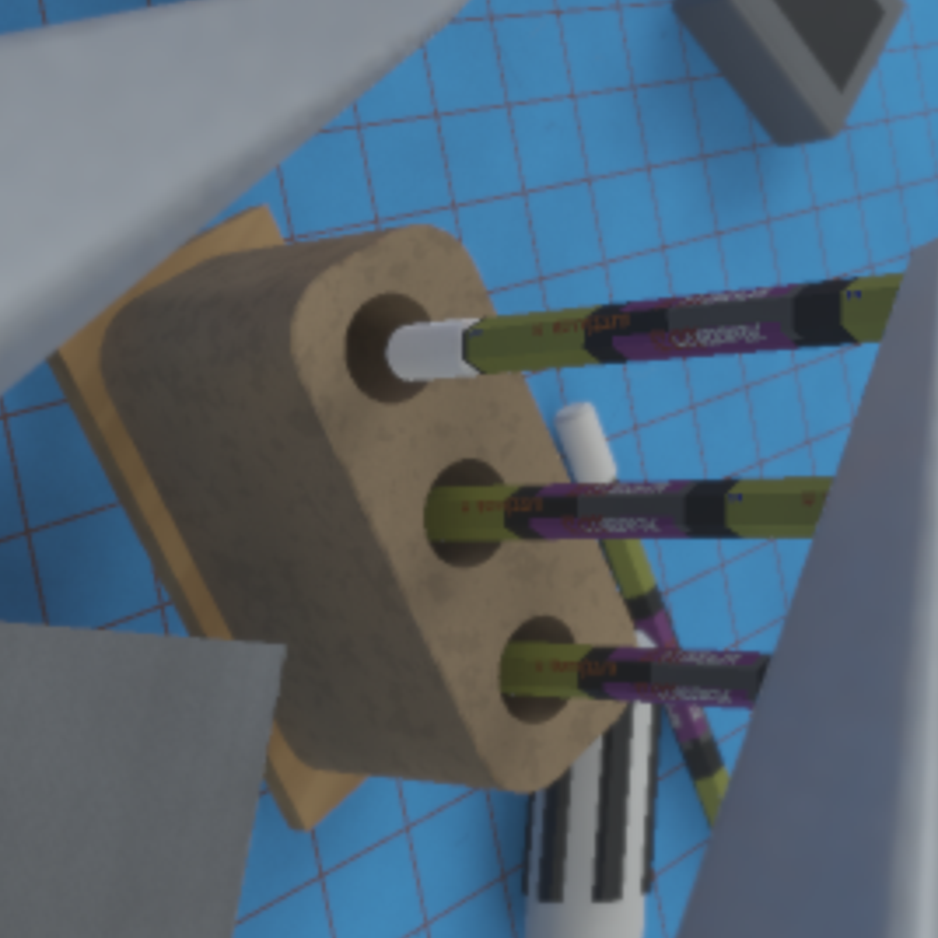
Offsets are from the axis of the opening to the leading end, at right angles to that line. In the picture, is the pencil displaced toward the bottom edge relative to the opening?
Yes
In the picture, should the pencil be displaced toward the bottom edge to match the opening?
No
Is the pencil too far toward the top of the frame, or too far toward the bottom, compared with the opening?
Too far toward the bottom
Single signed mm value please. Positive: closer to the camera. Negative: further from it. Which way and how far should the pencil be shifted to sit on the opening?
-1
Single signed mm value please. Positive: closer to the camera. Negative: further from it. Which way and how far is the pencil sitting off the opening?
1
